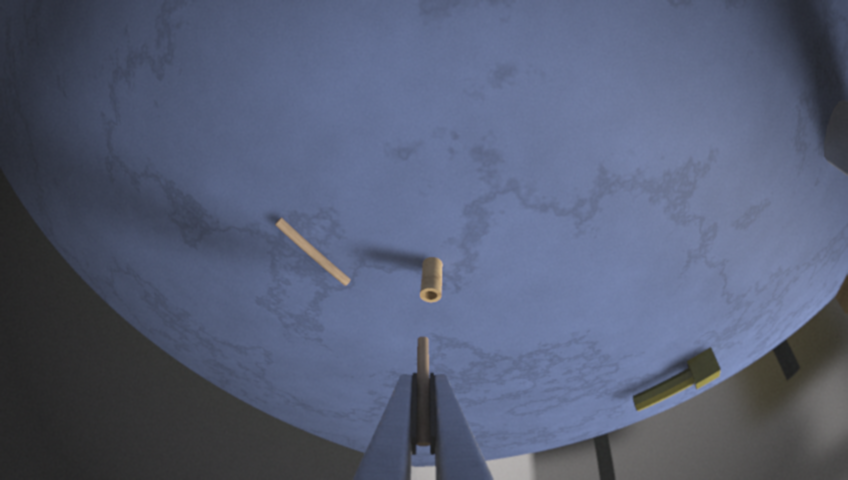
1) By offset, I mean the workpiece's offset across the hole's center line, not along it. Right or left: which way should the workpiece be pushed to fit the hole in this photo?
It should be pushed to the right.
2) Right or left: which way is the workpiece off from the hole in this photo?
It's off to the left.
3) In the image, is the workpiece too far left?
Yes
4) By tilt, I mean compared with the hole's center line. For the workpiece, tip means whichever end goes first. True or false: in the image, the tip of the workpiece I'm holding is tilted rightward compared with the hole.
False
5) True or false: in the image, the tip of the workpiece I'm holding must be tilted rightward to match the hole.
True
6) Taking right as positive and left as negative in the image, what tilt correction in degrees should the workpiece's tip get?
4°
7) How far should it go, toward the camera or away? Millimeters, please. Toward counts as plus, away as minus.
+13 mm
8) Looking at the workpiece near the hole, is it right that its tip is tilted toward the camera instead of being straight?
No
